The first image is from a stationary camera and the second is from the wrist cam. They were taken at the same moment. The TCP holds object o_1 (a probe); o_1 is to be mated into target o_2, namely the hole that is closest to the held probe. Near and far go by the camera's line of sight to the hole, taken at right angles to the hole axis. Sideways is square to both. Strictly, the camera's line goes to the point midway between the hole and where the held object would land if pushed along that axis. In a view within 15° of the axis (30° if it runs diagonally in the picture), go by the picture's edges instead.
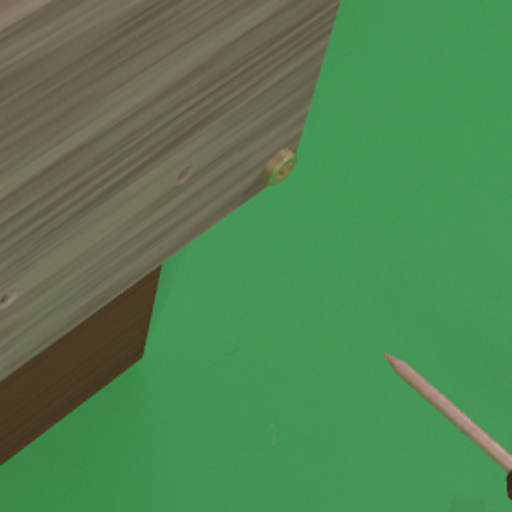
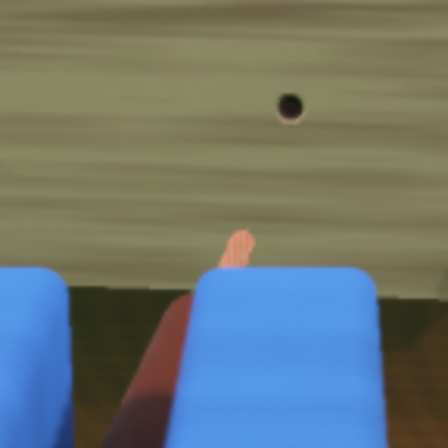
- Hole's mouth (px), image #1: (184, 175)
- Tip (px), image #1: (384, 353)
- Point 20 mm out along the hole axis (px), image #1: (286, 260)
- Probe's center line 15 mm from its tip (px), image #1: (472, 431)
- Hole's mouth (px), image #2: (290, 108)
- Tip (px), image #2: (246, 230)
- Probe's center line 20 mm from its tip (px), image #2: (211, 316)
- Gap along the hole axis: 0.0387 m
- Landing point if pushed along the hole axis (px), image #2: (278, 108)
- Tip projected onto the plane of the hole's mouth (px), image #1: (178, 179)
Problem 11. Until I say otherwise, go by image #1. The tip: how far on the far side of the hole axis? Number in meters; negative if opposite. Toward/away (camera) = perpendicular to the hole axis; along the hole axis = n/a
-0.0008
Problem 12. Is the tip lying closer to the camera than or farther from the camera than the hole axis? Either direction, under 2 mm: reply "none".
none
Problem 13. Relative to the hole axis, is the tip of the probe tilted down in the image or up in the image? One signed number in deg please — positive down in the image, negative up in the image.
-1
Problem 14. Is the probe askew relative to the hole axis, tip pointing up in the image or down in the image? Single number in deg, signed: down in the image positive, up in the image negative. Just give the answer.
-1
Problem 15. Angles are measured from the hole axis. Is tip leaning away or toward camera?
away
